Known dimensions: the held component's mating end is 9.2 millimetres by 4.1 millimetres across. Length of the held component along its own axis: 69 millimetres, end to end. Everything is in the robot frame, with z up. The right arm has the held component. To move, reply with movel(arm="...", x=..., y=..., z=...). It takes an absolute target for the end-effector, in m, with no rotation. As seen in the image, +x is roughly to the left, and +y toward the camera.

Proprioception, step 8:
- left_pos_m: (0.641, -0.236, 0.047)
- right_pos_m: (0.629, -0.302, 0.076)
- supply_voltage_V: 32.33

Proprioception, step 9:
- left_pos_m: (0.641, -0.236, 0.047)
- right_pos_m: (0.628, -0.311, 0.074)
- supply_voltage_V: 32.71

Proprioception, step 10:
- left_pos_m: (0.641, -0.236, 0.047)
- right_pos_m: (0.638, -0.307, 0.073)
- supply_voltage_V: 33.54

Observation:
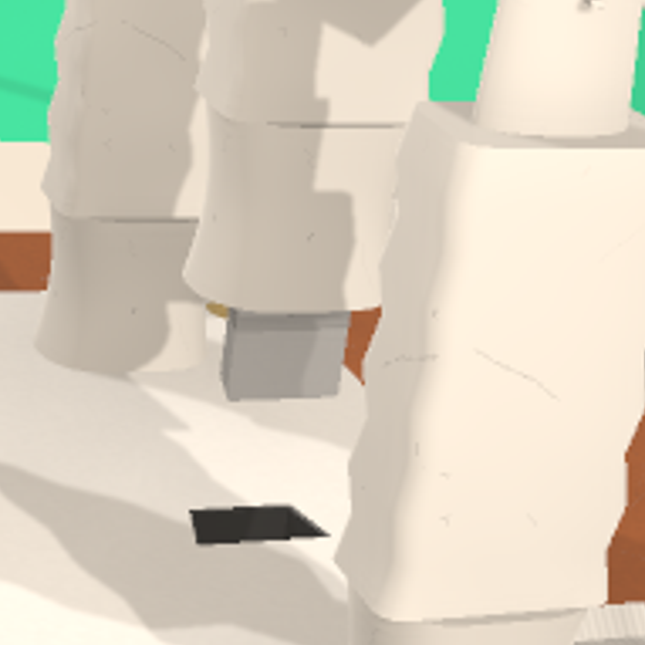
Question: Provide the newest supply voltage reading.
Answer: 33.54 V
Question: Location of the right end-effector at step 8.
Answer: (0.629, -0.302, 0.076)
